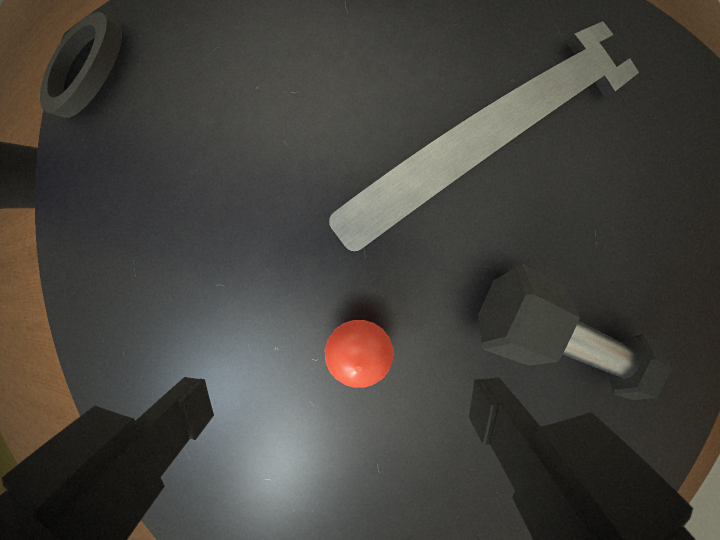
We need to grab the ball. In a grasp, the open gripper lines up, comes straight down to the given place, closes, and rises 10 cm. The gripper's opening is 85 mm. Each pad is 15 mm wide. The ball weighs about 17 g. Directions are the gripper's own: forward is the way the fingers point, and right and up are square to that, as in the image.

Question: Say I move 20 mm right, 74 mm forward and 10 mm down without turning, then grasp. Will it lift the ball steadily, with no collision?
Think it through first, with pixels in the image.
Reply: Open fingertips: (307, 345) and (459, 340)
Their height above the table: 21 mm
Way in: clear.
The fingers overlap it by 17 mm from their tips.
Width at the pads: 36 mm
Once gripped, the pads press on it about 10° from head-on.
Weight: about 17 g
Center of mass: (359, 353), 6 mm horizontally from the middle of where it's gripped
The pads can hold that.
Answer: Yes

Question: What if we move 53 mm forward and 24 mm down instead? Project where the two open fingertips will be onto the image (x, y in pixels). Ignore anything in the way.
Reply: (265, 384) and (432, 382)

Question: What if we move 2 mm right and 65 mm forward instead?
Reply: (269, 333) and (433, 330)

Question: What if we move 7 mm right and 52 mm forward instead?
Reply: (272, 343) and (450, 339)

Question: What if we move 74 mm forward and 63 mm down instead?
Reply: (284, 420) and (421, 420)

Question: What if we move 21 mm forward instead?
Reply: (233, 370) and (453, 369)

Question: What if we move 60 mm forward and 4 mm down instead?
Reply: (264, 344) and (431, 342)

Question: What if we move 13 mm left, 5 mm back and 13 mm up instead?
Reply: (162, 364) and (439, 373)

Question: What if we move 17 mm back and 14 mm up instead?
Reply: (174, 383) and (497, 385)
